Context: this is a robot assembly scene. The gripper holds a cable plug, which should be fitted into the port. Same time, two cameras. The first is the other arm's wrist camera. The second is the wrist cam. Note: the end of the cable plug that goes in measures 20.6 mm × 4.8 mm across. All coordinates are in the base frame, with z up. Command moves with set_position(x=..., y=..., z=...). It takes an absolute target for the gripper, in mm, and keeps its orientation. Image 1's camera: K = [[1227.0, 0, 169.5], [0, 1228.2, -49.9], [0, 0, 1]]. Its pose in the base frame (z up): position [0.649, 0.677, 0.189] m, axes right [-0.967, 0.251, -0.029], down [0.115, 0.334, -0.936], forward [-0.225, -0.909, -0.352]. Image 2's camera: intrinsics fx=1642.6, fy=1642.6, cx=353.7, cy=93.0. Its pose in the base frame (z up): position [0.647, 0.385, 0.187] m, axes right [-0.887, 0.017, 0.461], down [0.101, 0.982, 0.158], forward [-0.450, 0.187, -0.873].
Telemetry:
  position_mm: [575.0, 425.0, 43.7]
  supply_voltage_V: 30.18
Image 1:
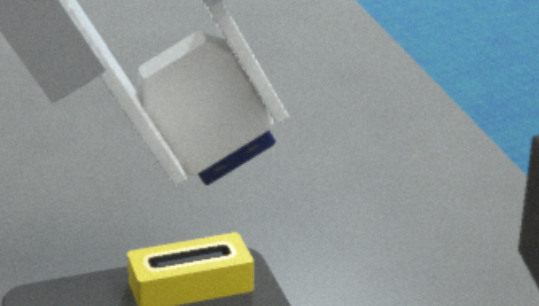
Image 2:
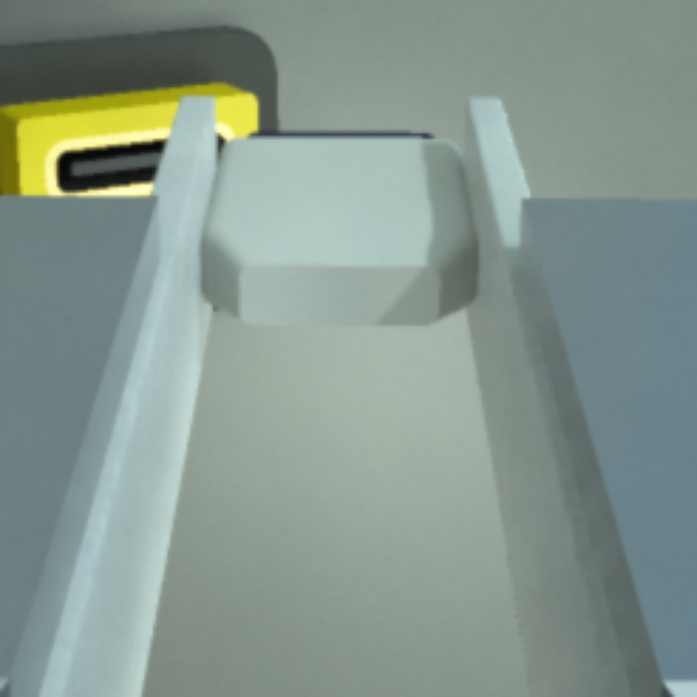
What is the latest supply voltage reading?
30.18 V

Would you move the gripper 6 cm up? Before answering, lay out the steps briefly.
Now at [575.0, 425.0, 43.7]
Move by [0.0, 0.0, 60.0]
x: 575.0 + 0.0 = 575.0
y: 425.0 + 0.0 = 425.0
z: 43.7 + 60.0 = 103.7
So: set_position(x=575.0, y=425.0, z=103.7)
